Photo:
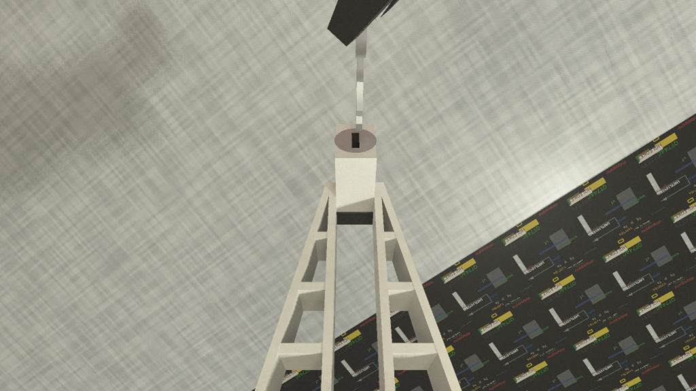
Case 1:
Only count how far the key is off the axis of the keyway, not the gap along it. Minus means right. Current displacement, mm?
-1 mm

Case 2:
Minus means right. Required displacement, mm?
1 mm

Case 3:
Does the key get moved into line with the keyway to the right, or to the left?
left

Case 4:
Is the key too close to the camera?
No.

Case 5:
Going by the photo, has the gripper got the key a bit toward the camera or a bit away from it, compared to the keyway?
A bit away from the camera, 2 mm.

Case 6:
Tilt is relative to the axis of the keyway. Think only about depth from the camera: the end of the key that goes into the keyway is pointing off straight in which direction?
Toward the camera

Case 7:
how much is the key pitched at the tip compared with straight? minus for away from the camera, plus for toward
+16°

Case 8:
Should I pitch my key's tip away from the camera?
Yes.
